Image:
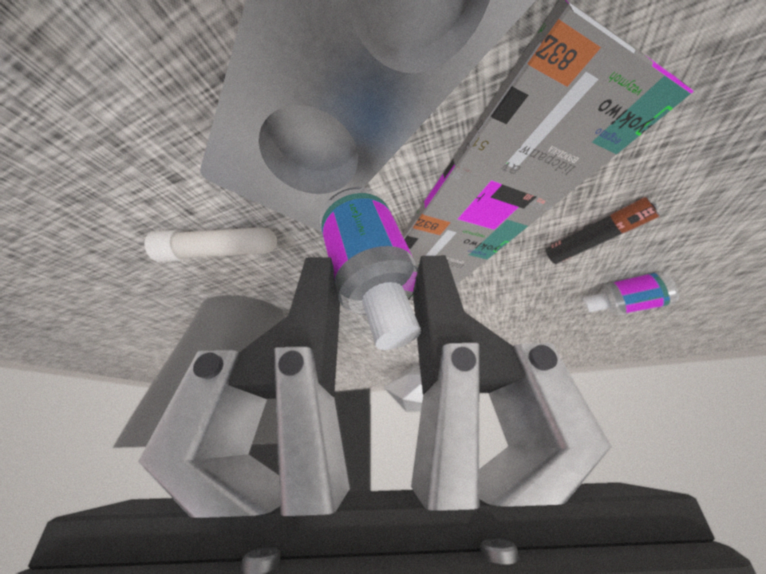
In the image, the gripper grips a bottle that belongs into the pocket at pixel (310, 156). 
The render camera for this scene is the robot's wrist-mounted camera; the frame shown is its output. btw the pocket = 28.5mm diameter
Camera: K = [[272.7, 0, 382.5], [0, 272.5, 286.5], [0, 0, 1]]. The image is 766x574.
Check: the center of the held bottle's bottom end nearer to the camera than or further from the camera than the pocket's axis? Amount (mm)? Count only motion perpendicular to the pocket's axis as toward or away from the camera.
9.2 mm further

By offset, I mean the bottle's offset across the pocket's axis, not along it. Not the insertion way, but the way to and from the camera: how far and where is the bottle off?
9.2 mm too far from the camera
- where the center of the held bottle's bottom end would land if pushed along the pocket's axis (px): (354, 188)
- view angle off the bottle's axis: 40°
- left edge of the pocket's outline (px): (259, 146)

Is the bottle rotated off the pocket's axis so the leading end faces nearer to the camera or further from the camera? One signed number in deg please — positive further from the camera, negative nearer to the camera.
10

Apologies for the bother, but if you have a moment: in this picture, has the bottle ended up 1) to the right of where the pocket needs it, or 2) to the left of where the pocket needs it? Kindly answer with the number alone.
1
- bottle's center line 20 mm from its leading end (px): (369, 259)
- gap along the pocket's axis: 11.5 mm
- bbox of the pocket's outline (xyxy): [258, 105, 357, 194]
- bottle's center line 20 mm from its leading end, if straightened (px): (351, 266)
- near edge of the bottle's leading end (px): (356, 189)
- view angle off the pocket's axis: 36°
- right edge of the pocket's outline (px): (357, 165)
